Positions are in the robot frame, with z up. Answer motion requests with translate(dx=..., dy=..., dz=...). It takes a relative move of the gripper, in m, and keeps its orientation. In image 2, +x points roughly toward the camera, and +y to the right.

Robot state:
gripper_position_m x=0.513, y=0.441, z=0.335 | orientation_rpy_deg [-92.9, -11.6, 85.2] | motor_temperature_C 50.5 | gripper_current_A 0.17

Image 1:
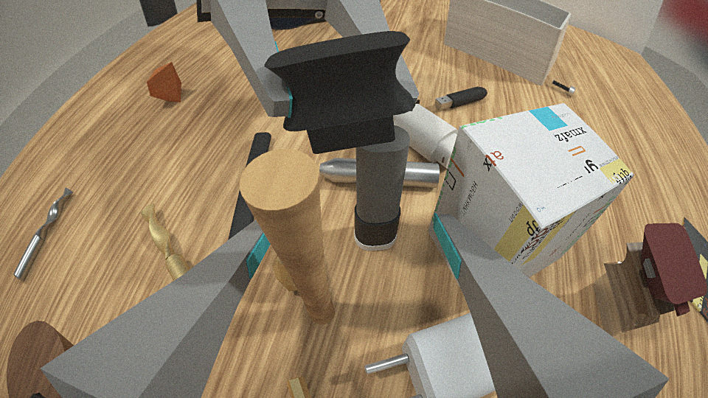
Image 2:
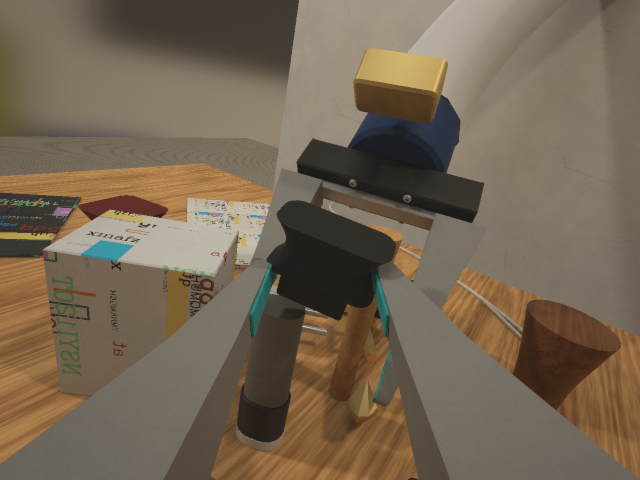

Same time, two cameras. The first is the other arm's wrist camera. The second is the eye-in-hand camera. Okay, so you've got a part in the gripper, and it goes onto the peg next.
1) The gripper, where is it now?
x=0.513, y=0.441, z=0.335
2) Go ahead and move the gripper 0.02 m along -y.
translate(dx=0.000, dy=-0.020, dz=0.000)
